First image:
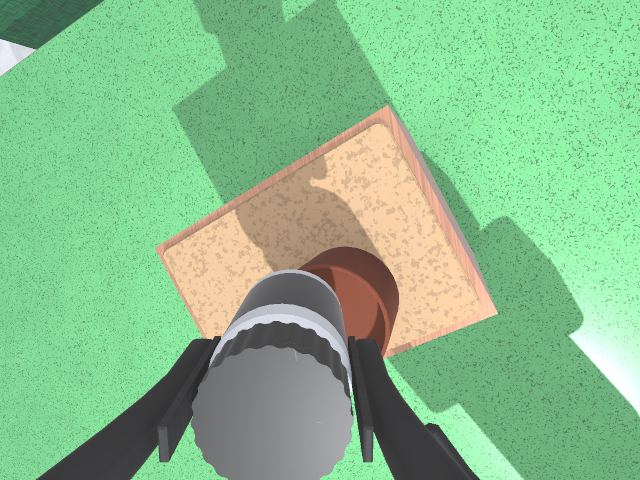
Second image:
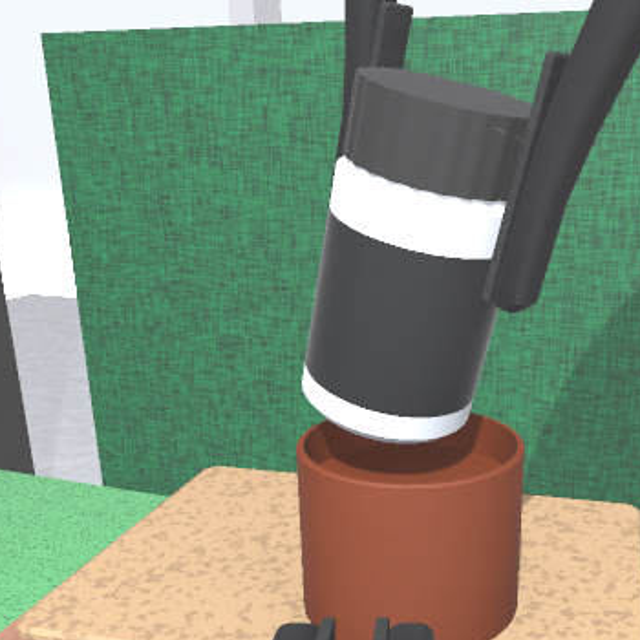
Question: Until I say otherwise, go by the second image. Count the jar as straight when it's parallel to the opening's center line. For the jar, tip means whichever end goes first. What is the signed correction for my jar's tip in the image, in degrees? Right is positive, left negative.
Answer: 11°
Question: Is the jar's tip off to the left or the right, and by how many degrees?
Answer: The left, 11°
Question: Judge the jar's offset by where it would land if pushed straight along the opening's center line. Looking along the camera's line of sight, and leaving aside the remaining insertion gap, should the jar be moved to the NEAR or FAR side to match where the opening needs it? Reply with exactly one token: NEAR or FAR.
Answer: NEAR
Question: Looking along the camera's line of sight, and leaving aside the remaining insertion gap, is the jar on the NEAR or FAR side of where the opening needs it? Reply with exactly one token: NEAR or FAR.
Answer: FAR
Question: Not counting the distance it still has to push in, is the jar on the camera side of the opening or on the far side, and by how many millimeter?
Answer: On the far side, 9.5 mm.
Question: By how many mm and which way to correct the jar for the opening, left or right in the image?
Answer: 4.7 mm right
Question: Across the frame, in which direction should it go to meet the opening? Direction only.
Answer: right
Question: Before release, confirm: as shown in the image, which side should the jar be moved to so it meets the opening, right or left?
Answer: Right
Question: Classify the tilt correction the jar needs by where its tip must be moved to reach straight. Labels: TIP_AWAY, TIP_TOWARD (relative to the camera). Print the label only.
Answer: TIP_TOWARD
